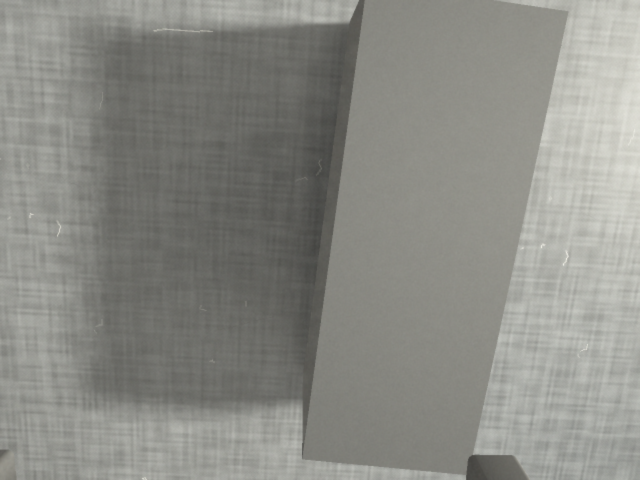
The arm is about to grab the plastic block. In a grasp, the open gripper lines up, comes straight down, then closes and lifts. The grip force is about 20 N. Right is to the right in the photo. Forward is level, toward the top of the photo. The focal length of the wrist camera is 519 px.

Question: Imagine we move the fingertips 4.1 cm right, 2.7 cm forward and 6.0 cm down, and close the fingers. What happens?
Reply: It's held firmly, and lifts cleanly.
